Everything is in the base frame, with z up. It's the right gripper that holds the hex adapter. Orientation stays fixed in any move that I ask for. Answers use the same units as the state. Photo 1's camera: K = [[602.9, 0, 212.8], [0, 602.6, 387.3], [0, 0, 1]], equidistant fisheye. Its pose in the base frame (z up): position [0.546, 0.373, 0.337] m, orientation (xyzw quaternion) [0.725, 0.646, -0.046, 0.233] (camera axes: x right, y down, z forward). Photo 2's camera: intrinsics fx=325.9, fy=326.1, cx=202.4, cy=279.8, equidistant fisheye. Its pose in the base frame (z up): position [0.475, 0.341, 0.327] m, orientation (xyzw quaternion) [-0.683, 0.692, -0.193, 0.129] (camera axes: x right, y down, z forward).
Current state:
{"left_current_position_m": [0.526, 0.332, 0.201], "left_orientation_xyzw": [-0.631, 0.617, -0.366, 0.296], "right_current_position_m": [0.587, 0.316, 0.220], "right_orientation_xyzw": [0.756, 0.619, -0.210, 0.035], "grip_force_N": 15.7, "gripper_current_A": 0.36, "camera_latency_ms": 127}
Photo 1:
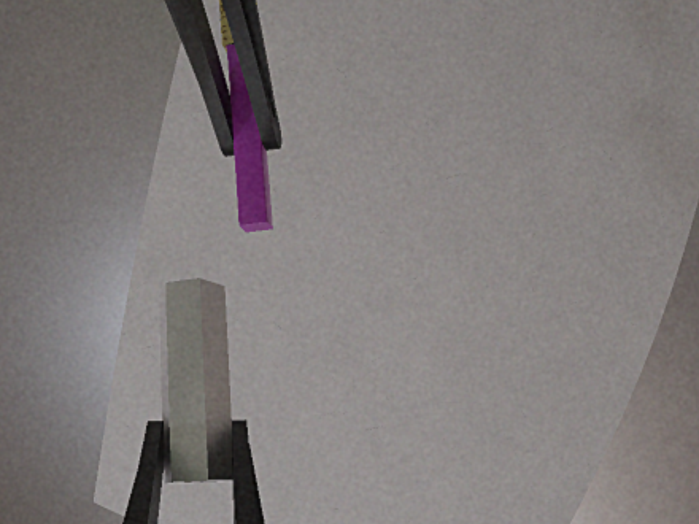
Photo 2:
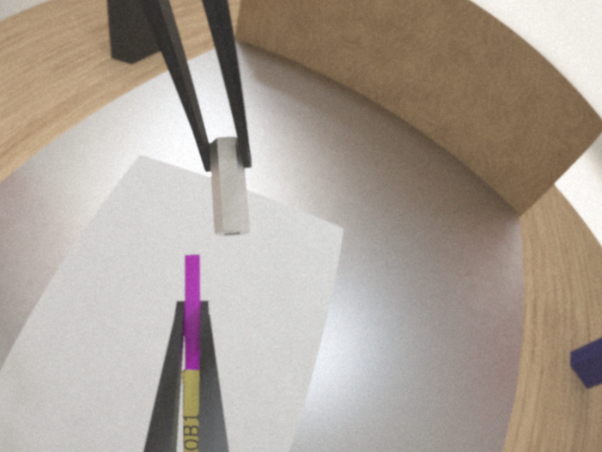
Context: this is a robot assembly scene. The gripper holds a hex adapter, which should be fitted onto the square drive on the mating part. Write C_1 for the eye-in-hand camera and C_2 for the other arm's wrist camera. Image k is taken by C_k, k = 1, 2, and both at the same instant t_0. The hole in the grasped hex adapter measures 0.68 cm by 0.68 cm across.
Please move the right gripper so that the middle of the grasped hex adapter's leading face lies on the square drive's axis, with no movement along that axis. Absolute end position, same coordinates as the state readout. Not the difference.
[0.586, 0.334, 0.223]
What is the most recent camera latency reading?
127 ms
